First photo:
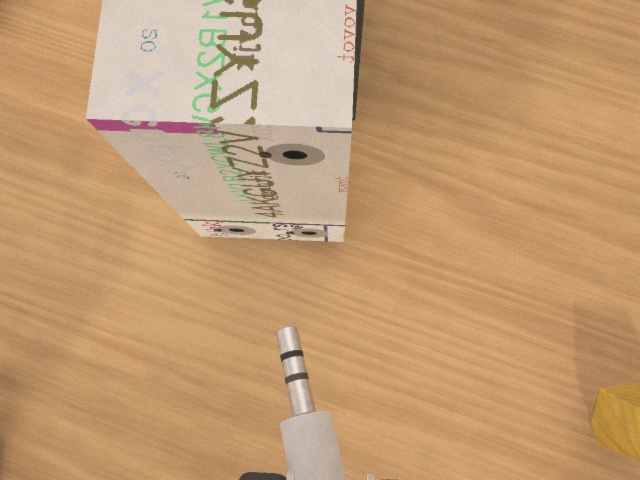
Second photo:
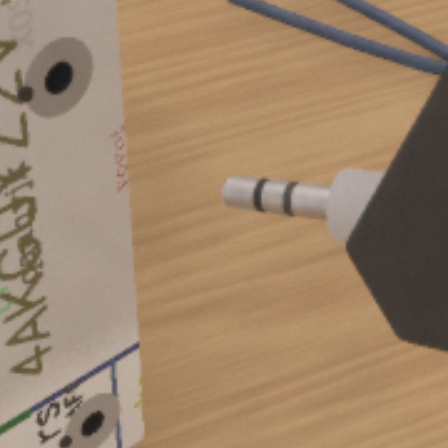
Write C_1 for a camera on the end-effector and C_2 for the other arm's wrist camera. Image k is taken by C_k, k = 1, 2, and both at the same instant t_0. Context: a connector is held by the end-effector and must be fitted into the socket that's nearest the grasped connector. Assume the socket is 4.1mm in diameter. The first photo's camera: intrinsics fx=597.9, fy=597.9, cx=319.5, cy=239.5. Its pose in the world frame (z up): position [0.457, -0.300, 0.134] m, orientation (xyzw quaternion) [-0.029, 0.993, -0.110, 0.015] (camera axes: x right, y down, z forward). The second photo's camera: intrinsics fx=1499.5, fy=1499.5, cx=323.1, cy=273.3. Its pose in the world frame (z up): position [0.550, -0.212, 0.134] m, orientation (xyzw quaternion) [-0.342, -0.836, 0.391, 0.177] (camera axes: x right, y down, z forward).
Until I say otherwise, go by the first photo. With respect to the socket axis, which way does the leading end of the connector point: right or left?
left
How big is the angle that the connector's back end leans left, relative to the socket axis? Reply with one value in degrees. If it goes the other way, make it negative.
-15
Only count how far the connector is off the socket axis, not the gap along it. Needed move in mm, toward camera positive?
1 mm
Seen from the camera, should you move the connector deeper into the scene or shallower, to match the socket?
Shallower
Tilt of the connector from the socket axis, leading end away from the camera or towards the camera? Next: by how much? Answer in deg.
15 degrees away
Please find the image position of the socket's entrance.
(294, 154)
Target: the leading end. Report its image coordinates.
(285, 327)
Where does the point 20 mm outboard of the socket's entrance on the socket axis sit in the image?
(287, 275)
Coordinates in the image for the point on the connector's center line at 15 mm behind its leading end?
(306, 425)
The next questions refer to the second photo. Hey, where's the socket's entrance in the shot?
(58, 77)
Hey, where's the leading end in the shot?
(227, 190)
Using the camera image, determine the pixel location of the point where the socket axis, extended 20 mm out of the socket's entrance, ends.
(176, 149)
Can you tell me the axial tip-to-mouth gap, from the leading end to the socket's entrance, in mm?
28
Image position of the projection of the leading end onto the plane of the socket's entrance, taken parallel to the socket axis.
(60, 87)
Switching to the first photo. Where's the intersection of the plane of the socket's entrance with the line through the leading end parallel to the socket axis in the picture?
(295, 157)
